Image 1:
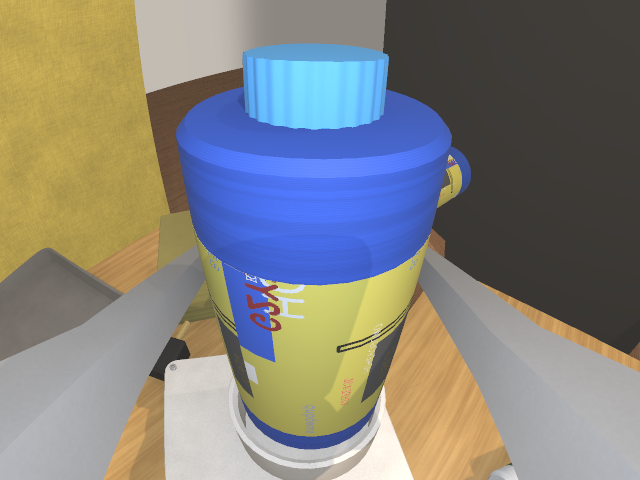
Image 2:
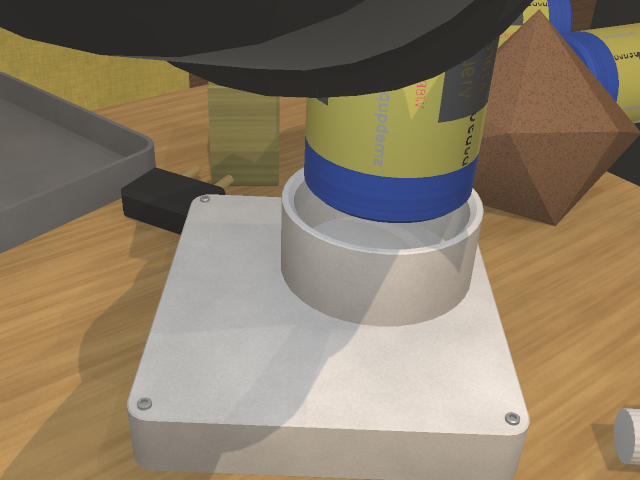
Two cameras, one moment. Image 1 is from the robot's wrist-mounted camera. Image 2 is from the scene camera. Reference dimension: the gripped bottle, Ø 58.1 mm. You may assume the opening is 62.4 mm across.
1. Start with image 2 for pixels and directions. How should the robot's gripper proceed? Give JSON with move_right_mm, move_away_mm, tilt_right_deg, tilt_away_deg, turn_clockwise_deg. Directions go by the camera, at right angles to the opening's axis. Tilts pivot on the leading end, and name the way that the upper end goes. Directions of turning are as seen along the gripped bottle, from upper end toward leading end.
{"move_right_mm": -1.3, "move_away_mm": 1.1, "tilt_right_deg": 0, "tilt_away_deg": 0, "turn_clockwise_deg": 0}
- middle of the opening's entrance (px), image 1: [306, 393]
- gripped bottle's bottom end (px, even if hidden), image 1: [309, 387]
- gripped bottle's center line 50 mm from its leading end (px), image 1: [310, 314]
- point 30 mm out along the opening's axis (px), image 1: [306, 357]
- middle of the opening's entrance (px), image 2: [382, 197]
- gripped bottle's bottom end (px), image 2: [387, 182]
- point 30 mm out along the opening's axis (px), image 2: [389, 118]
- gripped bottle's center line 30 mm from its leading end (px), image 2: [396, 101]
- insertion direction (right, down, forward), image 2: [-0.04, 0.84, 0.54]
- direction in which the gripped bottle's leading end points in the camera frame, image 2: [-0.04, 0.84, 0.54]
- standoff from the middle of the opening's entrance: 6.8 mm
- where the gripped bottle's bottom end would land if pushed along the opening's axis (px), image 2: [385, 199]
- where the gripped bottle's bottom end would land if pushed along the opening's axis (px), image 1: [309, 394]

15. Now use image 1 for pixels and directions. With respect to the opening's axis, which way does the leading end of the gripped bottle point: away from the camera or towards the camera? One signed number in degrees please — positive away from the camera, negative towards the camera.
0.1
